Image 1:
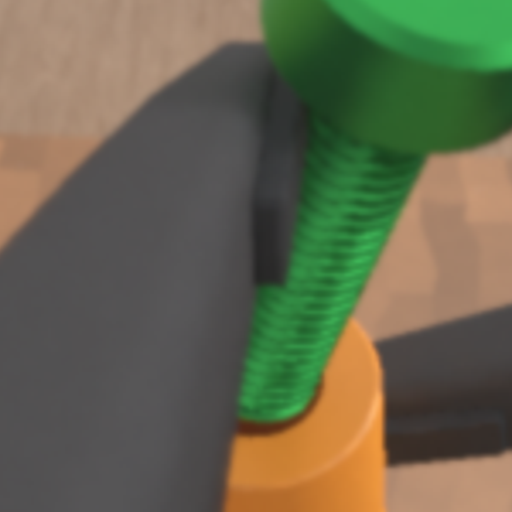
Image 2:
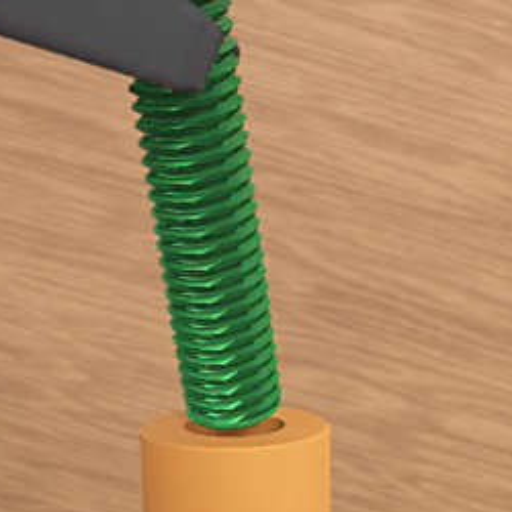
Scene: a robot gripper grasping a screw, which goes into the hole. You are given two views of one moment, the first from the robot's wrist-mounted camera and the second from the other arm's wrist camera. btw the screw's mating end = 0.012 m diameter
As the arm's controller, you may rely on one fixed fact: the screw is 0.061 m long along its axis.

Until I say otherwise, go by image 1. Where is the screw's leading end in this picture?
[257, 367]
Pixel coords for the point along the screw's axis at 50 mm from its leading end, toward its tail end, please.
[404, 32]
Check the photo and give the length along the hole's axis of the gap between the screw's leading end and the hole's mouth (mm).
2 mm
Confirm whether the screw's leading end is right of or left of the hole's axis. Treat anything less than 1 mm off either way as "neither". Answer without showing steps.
neither
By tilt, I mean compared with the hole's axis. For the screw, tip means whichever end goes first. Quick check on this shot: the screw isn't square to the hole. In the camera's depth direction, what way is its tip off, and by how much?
Away from the camera, 8°
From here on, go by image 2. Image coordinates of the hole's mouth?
[234, 424]
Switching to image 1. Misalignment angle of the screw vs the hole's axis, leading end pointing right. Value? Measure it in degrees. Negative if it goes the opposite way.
-16
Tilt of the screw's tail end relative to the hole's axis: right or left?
Right
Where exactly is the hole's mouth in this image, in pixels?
[258, 381]
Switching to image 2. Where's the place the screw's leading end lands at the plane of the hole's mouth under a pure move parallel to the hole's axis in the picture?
[234, 424]
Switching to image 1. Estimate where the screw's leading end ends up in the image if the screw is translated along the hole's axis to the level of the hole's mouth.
[258, 381]
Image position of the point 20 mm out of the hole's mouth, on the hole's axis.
[245, 242]
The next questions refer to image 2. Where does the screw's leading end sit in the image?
[234, 407]
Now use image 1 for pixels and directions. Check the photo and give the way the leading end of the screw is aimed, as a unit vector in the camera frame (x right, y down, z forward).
[-0.25, 0.67, 0.70]
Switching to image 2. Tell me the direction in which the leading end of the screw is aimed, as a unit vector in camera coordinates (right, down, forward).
[0.15, 0.83, 0.53]
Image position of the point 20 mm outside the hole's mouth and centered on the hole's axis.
[231, 257]
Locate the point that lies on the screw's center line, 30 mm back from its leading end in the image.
[197, 164]
